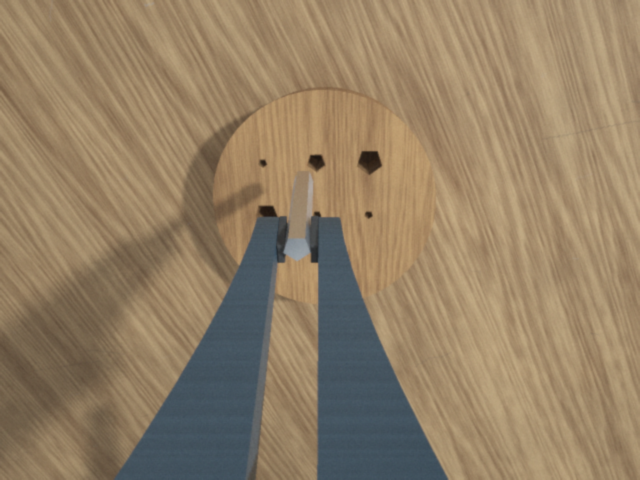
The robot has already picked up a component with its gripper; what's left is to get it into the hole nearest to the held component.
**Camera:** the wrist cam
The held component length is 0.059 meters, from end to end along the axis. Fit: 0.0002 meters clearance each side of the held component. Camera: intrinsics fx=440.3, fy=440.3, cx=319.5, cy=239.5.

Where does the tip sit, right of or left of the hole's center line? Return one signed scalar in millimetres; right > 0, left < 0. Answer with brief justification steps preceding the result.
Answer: Tip at (303, 178), hole at (315, 162)
Gap along the axis ≈ 26.2 mm
Pushed straight in, it lands at (308, 165)
Its miss has a component of 7.3 px left
Scale that way ≈ 2.16 px/mm
Offset = 7.3 / 2.16 = 3.4 mm
Answer: -3.4
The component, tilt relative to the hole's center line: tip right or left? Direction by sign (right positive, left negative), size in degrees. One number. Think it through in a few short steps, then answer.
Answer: Tip at (303, 178)
50 mm back along its center line: (298, 235)
If it were straight, that would be at (288, 219)
The difference has a component of 8.7 px right
At about 3.27 px/mm, that's 8.7 / 3.27 = 2.7 mm
Its rear end leans asin(2.7 / 50) = 3° that way, so its tip points left
Answer: -3
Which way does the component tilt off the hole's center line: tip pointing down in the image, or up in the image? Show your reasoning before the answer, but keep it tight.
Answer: Tip at (303, 178)
50 mm back along its center line: (298, 235)
If it were straight, that would be at (288, 219)
The difference has a component of 16.3 px down in the image
At about 3.08 px/mm, that's 16.3 / 3.08 = 5.3 mm
Its rear end leans asin(5.3 / 50) = 6° that way, so its tip points up in the image
Answer: Up
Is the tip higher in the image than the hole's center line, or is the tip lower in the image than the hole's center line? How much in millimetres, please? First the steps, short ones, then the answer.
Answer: Tip at (303, 178), hole at (315, 162)
Gap along the axis ≈ 26.2 mm
Pushed straight in, it lands at (308, 165)
Its miss has a component of 2.4 px down in the image
Scale that way ≈ 2.15 px/mm
Offset = 2.4 / 2.15 = 1.1 mm
Answer: 1.1 mm lower
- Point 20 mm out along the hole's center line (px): (312, 172)
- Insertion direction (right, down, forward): [0.05, -0.37, 0.93]
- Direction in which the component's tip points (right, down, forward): [0.00, -0.47, 0.88]
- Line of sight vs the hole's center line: 12°
